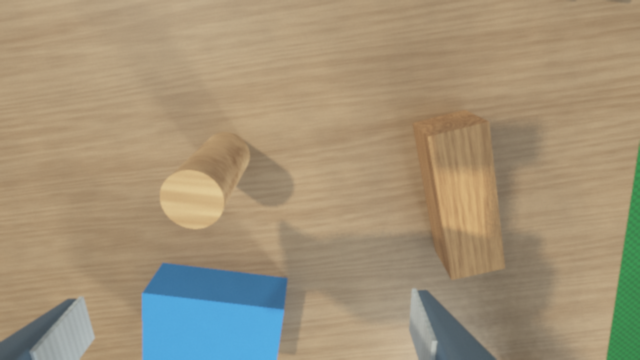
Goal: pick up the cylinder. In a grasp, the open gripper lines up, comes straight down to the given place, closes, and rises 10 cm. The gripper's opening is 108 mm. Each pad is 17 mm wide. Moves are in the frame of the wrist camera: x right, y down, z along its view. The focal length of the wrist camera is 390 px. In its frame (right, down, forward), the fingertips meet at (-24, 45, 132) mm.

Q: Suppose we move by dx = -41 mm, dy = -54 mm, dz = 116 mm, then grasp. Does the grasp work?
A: Yes.

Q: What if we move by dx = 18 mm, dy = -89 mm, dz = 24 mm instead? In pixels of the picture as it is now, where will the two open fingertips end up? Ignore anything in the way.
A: (169, 71) and (440, 65)

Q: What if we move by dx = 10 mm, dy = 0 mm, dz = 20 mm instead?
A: (146, 299) and (424, 292)
